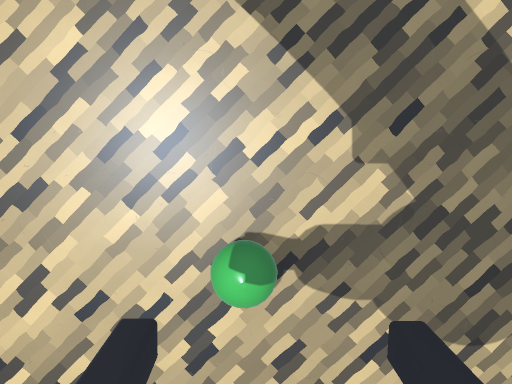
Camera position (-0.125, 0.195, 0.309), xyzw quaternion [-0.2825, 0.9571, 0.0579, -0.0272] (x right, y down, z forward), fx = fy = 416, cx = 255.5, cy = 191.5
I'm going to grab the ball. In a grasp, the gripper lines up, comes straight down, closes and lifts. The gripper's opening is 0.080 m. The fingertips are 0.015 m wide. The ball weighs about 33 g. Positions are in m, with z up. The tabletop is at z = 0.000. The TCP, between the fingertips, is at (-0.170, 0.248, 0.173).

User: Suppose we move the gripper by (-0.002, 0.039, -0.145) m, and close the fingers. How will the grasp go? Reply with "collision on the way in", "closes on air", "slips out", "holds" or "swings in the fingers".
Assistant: holds
